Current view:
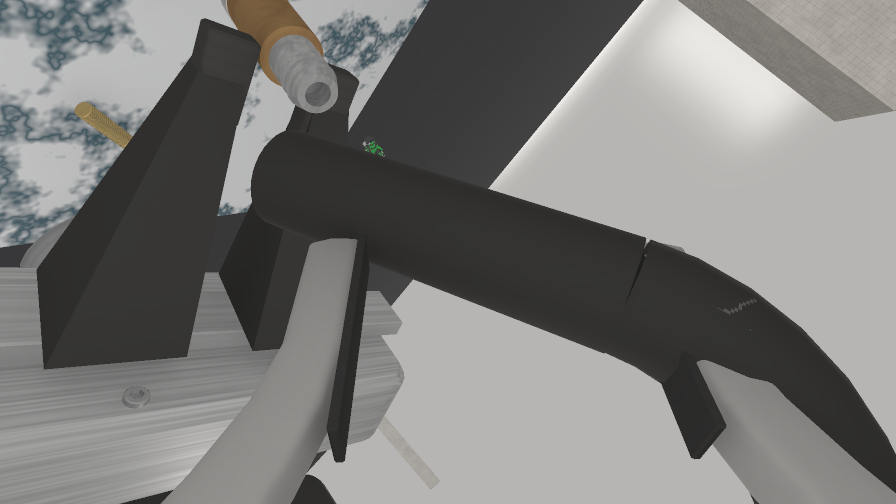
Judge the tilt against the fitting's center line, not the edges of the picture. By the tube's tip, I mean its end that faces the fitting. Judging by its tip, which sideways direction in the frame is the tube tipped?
Left
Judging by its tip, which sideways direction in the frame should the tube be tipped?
Right
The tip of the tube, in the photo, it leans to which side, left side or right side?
left
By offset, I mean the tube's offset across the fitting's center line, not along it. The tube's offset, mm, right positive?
-12.0 mm
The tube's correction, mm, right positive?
12.0 mm
